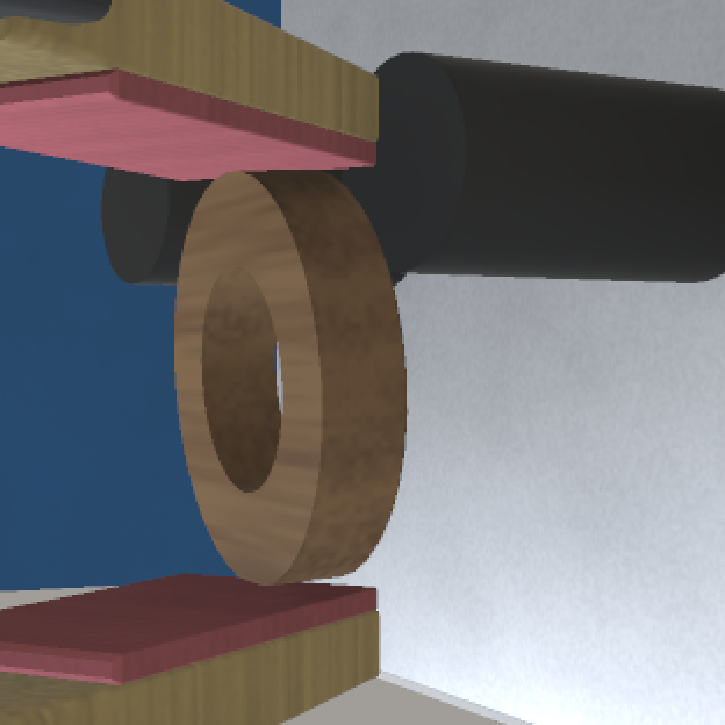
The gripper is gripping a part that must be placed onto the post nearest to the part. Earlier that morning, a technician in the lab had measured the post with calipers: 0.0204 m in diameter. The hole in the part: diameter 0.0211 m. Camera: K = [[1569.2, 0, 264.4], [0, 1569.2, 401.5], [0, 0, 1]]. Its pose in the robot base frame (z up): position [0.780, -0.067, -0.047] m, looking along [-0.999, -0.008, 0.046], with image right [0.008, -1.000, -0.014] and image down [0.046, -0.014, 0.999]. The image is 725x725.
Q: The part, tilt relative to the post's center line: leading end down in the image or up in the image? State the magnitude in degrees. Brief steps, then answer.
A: Leading end at (317, 374)
10 mm back along its center line: (217, 381)
If it were straight, that would be at (223, 374)
The difference has a component of 8.0 px down in the image
At about 10.89 px/mm, that's 8.0 / 10.89 = 0.7 mm
Its tail end leans asin(0.7 / 10) = 4° that way, so its leading end points up in the image
=> up, 4 degrees

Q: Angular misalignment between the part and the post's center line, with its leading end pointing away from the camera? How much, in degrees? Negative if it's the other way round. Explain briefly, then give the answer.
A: If it were straight, the part would be seen about 59° from end-on
It's seen about 67° from end-on
Its tail end leans 67 - 59 = 8° away from the camera, so its leading end points towards the camera
=> -8

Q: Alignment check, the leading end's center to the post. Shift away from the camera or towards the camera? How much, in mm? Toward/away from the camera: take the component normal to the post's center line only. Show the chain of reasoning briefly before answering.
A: Leading end at (317, 374), post at (400, 163)
Gap along the axis ≈ 6.0 mm
Pushed straight on, it lands at (370, 373)
Its miss has a component of 20.3 px away from the camera
Scale that way ≈ 5.88 px/mm
Offset = 20.3 / 5.88 = 3.5 mm
=> towards, 3.5 mm

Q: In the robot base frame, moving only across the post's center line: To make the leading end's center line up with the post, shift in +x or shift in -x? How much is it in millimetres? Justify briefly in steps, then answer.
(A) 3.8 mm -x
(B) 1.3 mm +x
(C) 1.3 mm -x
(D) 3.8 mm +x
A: Move down in the image ≈ -20.0 mm, along [-0.04, 0.02, 1.00]
Move away from the camera ≈ -3.4 mm, along [-0.87, 0.48, -0.05]
x: -20.0 × -0.04 + -3.4 × -0.87 = 3.8 mm
=> D

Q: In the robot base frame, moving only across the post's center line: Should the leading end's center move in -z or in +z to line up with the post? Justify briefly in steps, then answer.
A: Move down in the image ≈ -20.0 mm, along [-0.04, 0.02, 1.00]
Move away from the camera ≈ -3.4 mm, along [-0.87, 0.48, -0.05]
z: -20.0 × 1.0 + -3.4 × -0.05 = -19.8 mm
=> -z

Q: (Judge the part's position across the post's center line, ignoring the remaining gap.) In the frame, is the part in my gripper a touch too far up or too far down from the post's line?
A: down

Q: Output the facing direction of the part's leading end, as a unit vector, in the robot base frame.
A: [-0.36, -0.93, -0.07]

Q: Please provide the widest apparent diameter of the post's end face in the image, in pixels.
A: 221 px

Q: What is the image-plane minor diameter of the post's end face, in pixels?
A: 123 px

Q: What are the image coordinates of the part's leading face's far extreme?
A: (245, 358)

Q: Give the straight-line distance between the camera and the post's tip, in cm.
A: 14.8 cm

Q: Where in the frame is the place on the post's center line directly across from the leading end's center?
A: (345, 158)
